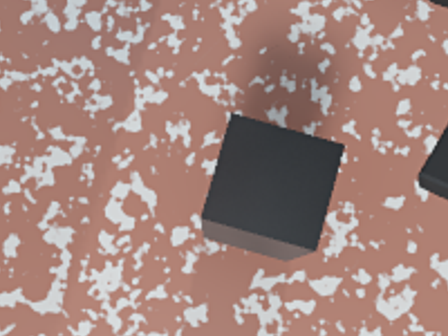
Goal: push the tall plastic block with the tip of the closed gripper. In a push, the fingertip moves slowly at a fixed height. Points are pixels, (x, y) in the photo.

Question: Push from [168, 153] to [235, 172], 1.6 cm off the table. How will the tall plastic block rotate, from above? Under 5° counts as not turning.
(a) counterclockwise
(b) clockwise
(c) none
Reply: b
